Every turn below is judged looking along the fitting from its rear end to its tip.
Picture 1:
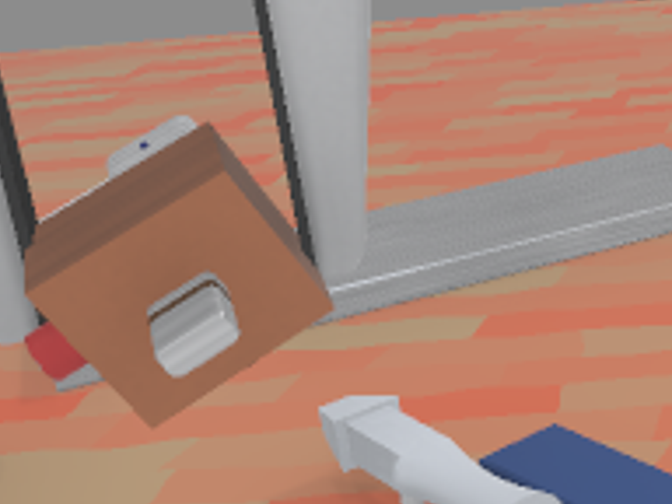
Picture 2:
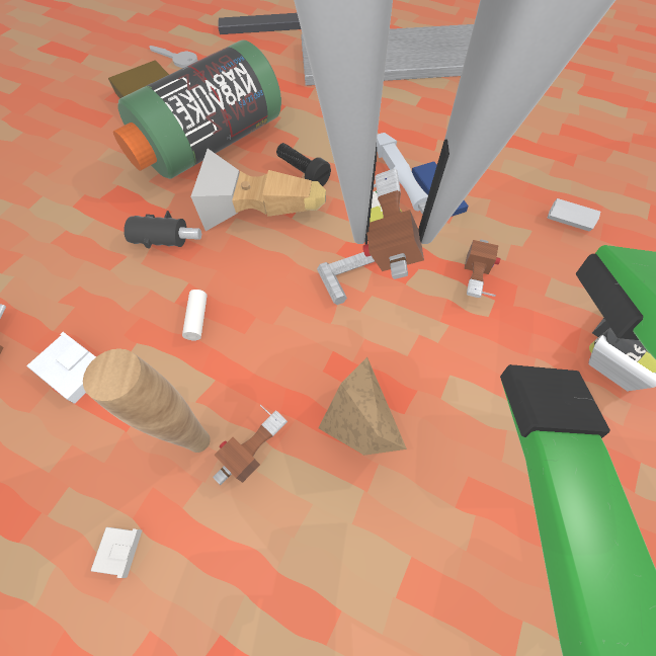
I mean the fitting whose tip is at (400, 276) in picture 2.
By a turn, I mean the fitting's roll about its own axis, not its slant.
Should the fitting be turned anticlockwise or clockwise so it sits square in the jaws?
Anticlockwise
